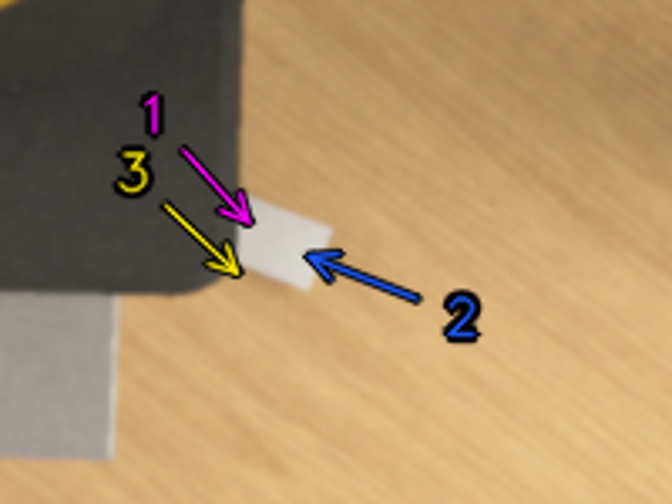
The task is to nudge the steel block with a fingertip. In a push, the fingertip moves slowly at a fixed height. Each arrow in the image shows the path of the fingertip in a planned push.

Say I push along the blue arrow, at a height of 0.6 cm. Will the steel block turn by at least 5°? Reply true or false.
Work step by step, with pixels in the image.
The push goes from [416, 298] to [309, 256].
In the image, it goes mostly left.
The center of mass is at [266, 238].
The push's line passes through the center of mass.
Pushing left, through the center of mass, slides it with almost no turn.
Answer: false
